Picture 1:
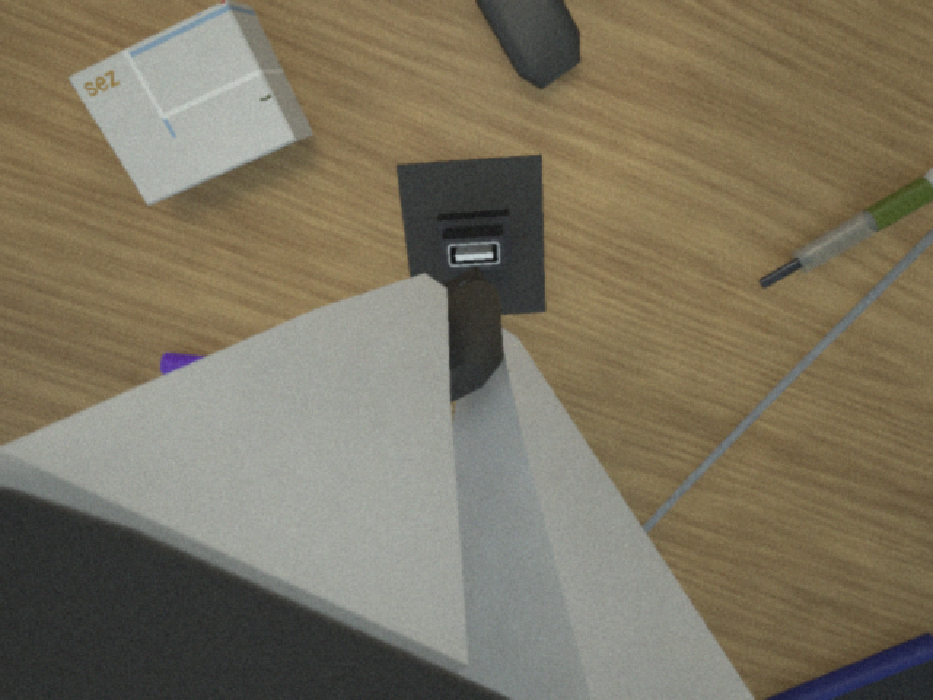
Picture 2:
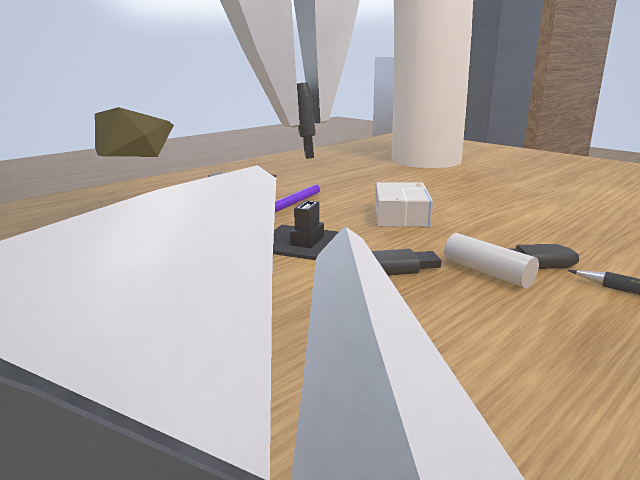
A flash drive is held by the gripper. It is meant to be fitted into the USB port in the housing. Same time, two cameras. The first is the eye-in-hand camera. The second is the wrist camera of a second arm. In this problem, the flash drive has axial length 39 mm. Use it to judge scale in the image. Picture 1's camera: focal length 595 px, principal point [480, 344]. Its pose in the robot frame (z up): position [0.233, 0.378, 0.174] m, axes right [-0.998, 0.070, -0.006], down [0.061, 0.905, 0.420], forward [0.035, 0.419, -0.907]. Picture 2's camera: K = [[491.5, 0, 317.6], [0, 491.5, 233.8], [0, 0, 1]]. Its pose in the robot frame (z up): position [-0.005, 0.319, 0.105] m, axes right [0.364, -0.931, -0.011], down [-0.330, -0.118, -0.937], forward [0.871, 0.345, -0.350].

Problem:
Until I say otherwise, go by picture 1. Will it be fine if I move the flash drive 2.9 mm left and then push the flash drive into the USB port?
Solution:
No. That move goes the wrong way. Tilt the flash drive's tail end 5.3° to the near side, pivoting on its tip. Twist it 26.7° clockwise, as seen from its tail end. Shift the flash drive 2.9 mm right. Then guide it straight in.

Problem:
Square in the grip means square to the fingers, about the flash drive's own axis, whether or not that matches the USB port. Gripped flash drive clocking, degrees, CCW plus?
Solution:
-21.3°

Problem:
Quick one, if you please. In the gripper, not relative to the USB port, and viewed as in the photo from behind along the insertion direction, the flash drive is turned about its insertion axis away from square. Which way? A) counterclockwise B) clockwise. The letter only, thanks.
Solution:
B
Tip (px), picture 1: [459, 286]
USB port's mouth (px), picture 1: [473, 254]
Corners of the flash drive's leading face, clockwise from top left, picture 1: [430, 290], [477, 264], [487, 281], [441, 306]
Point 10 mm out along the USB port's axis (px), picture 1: [473, 265]
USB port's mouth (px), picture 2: [307, 204]
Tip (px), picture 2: [309, 156]
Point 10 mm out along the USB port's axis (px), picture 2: [306, 187]
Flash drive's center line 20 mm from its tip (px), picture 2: [305, 119]
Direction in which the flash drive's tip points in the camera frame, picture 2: [0.10, 0.94, 0.32]
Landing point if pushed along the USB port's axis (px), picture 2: [310, 203]
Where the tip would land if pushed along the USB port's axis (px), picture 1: [462, 251]
